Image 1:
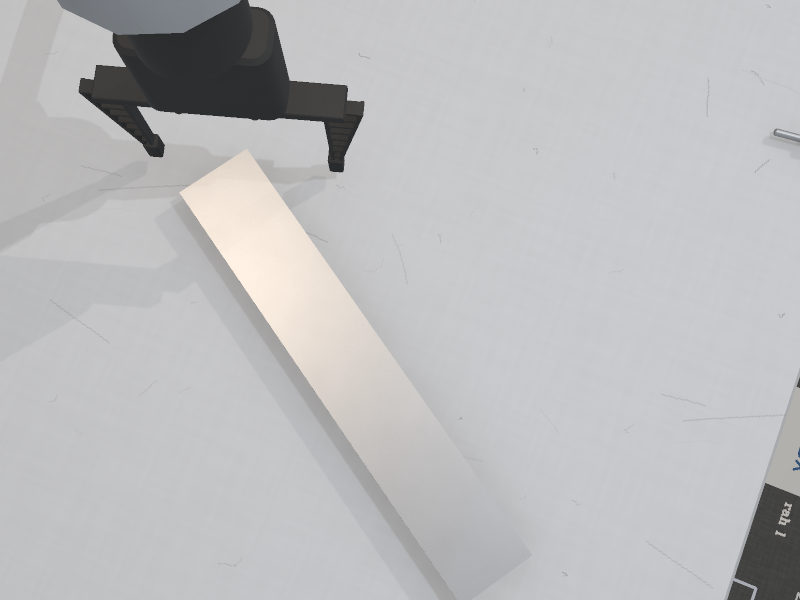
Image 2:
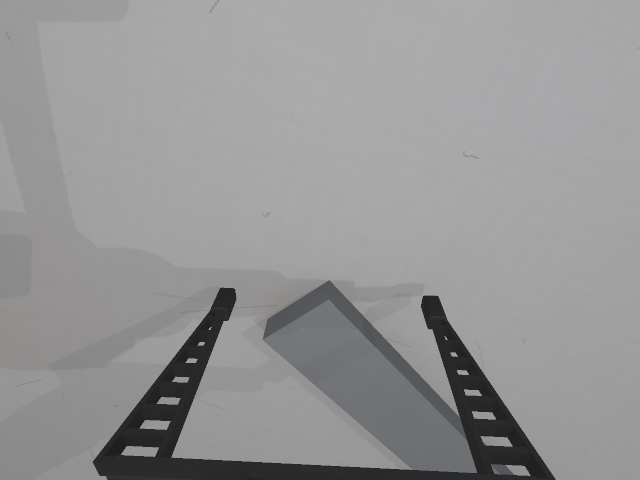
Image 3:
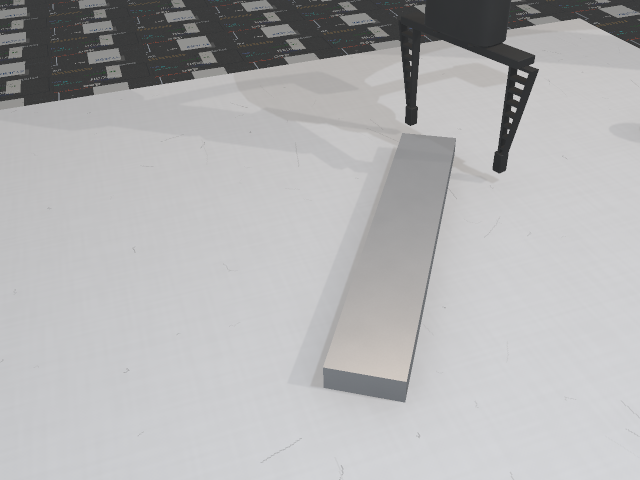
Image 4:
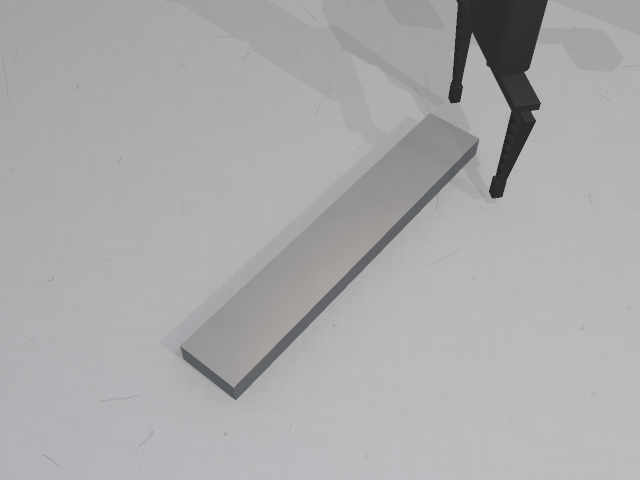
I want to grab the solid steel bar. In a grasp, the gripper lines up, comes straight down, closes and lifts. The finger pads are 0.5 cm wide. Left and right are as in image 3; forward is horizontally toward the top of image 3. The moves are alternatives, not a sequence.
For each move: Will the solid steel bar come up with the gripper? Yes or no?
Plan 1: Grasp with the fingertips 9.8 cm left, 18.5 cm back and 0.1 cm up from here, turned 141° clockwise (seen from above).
No
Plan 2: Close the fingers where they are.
No
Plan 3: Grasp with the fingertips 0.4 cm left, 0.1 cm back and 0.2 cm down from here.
No
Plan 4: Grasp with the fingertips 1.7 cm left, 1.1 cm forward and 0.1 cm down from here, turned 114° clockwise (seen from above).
No
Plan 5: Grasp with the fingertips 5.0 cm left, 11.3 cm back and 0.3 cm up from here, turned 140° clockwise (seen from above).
Yes
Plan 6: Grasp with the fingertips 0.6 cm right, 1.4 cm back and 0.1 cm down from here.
No
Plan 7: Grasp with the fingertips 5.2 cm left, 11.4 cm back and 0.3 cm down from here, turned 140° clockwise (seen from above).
Yes
